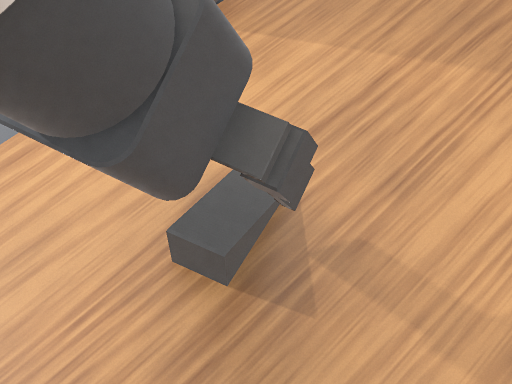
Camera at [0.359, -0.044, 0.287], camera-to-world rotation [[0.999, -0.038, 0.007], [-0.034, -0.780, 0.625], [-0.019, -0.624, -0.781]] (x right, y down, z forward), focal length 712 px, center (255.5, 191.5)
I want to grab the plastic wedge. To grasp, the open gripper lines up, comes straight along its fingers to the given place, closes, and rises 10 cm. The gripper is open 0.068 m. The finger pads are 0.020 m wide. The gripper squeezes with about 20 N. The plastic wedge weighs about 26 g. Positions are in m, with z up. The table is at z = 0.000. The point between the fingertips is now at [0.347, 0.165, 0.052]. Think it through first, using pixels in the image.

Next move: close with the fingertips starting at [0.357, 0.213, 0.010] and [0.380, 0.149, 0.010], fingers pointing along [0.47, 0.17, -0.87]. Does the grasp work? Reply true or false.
Open fingertips: [246, 139] and [297, 237]
Their height above the table: 0.010 m
Way in: clear.
The fingers overlap it by 0.010 m from their tips.
They meet a corner or a slope.
That's too steep for friction to hold.
Answer: false
